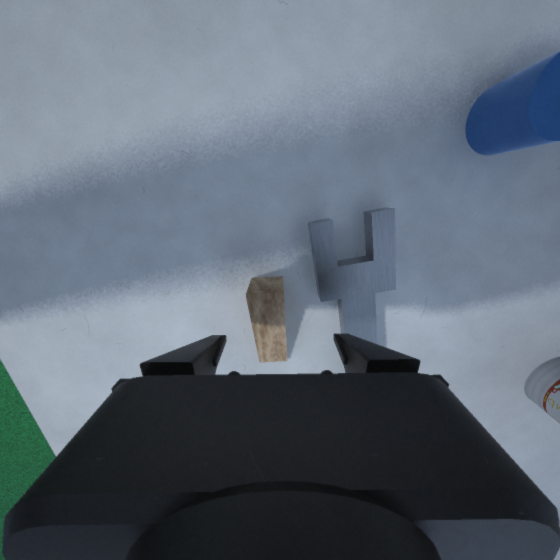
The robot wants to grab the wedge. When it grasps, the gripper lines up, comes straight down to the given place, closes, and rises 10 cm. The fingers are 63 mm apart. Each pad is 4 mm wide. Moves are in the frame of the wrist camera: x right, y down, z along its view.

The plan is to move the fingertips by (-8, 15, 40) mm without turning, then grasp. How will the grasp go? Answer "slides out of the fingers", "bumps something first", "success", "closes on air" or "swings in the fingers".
success
